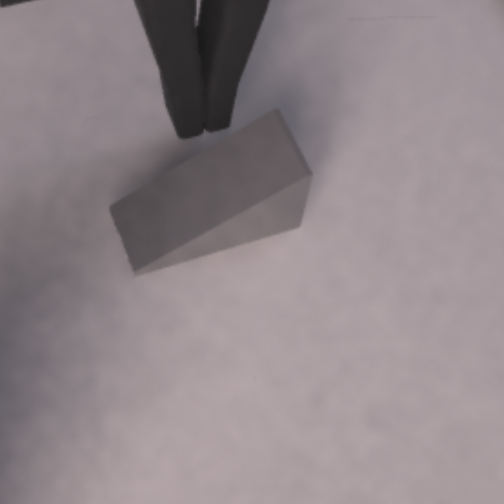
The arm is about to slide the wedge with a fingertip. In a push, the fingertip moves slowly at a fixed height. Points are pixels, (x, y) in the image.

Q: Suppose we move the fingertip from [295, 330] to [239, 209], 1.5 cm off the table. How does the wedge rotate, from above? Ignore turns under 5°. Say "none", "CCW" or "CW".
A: none
